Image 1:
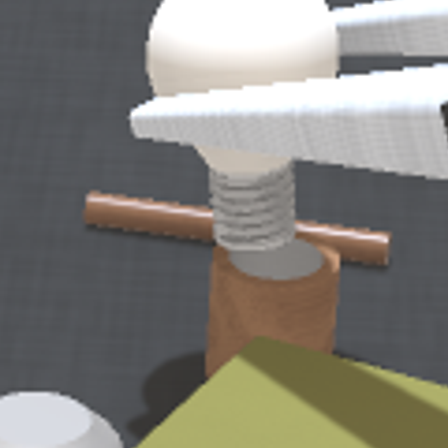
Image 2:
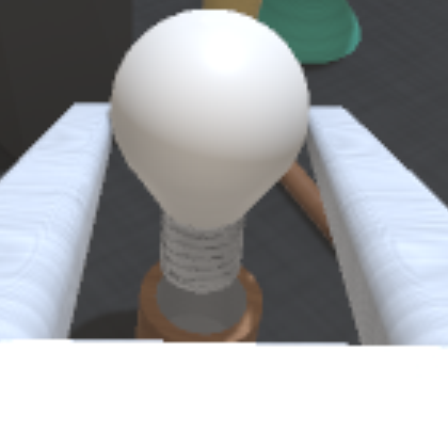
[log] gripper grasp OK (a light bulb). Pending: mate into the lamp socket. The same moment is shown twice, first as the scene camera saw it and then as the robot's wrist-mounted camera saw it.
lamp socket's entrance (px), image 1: (276, 257)
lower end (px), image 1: (255, 235)
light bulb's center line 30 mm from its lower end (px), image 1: (243, 64)
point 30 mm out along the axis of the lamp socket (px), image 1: (288, 89)
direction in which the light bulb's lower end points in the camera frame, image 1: [0.12, 0.86, 0.50]
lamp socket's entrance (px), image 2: (201, 296)
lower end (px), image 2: (199, 267)
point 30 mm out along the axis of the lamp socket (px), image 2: (221, 164)
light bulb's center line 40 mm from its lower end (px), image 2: (212, 61)
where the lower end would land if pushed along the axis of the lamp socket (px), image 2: (198, 277)
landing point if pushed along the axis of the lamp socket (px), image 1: (254, 250)

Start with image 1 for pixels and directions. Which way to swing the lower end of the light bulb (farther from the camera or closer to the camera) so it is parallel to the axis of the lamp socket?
farther

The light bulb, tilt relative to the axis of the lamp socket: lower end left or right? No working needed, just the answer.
right

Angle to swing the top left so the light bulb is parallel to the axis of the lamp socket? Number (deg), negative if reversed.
-7

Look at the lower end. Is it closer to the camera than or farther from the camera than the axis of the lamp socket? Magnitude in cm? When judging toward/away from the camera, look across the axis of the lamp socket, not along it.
farther, 0.22 cm

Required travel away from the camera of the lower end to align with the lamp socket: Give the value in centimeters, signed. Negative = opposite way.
-0.22

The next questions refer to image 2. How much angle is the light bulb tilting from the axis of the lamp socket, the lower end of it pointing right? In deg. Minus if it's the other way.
4

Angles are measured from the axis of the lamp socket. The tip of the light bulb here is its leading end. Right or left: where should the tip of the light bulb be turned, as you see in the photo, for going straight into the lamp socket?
left

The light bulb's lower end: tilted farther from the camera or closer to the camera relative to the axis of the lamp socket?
closer

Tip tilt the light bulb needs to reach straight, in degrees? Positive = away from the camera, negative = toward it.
+7°
